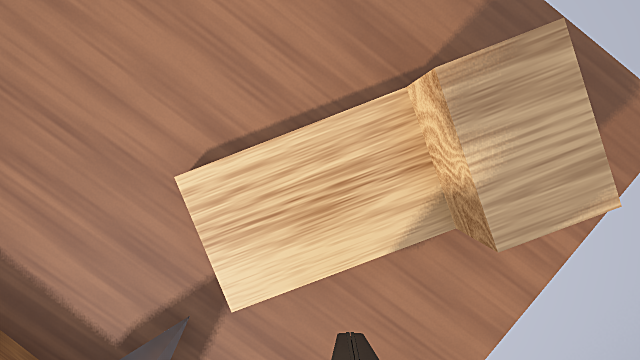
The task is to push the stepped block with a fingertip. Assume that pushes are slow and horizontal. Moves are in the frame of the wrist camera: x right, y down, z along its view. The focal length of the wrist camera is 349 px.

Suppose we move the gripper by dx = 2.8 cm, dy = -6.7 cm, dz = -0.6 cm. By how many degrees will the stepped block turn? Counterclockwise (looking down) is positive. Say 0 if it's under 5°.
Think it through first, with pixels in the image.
The push goes from (349, 338) to (448, 114).
In the image, it goes mostly up.
The center of mass is at (417, 166). Projected to the push's height, it's at (429, 168).
The push's line passes through the center of mass.
Pushing up, through the center of mass, slides it with almost no turn.
Answer: 0
